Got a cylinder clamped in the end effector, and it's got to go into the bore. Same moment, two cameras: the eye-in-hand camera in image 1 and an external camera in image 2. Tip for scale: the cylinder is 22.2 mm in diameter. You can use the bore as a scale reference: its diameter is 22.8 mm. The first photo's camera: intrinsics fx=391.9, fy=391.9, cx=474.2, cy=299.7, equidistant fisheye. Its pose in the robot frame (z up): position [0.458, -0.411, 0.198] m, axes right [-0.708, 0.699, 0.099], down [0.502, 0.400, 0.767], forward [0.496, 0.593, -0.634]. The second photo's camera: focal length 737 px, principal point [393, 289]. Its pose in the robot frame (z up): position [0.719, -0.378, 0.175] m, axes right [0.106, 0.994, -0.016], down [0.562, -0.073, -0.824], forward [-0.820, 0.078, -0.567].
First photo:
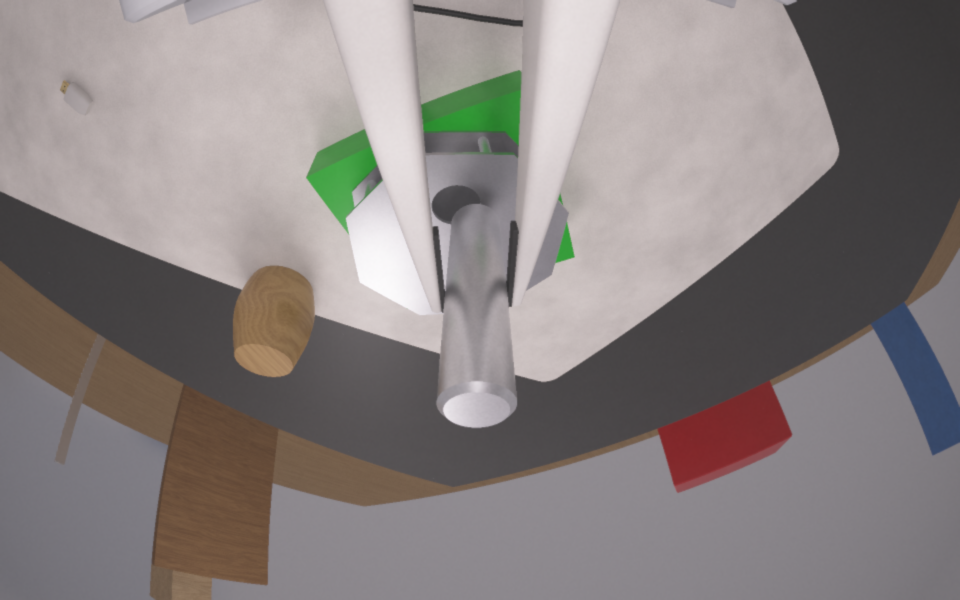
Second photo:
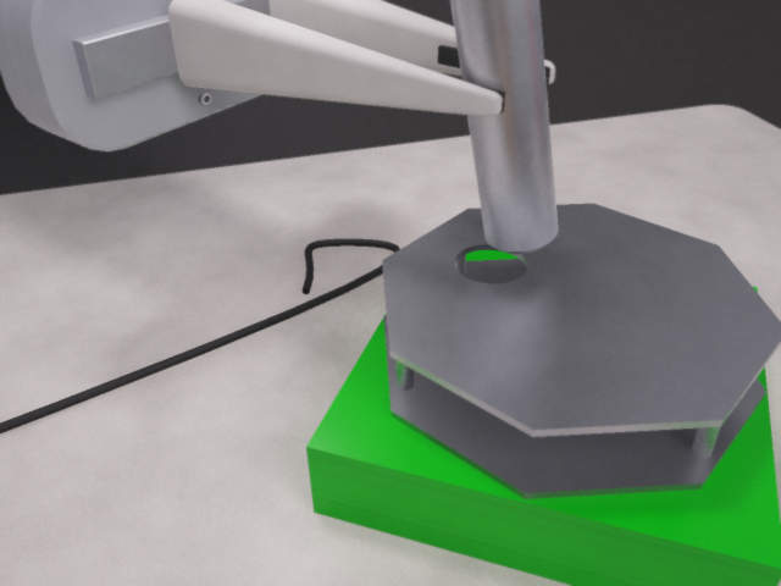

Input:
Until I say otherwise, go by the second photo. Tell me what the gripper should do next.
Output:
Tilt the cylinder's tail end 10° to the right, pivoting on its tip. Shift the cylinder 8.8 mm to the left and 4.6 mm nearer to the camera. Then guide it straight in.
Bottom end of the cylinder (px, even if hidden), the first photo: [475, 223]
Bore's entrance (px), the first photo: [456, 205]
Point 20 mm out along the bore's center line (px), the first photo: [459, 233]
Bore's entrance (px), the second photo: [490, 263]
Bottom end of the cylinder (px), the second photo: [521, 237]
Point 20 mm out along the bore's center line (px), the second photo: [494, 206]
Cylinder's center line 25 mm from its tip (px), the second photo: [513, 164]
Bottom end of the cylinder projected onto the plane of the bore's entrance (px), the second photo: [520, 257]
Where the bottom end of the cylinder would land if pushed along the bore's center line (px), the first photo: [474, 213]
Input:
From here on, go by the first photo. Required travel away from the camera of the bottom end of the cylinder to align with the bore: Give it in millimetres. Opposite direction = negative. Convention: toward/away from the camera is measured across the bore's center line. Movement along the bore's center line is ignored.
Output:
-6.2
